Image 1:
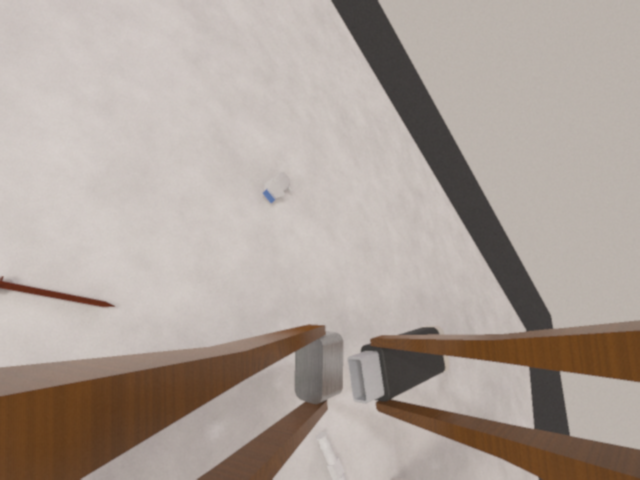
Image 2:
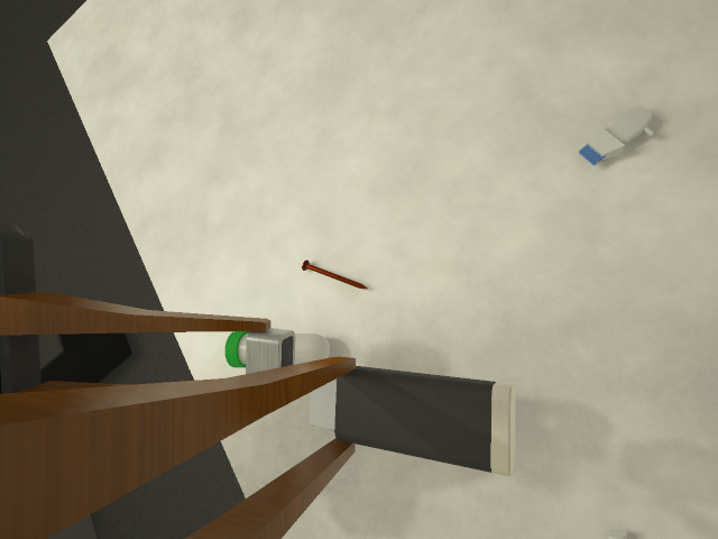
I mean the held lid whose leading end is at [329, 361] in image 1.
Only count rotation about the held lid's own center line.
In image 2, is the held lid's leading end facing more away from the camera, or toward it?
Toward

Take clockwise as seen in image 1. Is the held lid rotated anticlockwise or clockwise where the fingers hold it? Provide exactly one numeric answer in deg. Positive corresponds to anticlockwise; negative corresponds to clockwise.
0

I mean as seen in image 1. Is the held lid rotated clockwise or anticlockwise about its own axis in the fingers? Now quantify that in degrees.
0°

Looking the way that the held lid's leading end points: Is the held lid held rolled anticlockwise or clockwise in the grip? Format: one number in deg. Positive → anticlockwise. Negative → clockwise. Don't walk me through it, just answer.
0
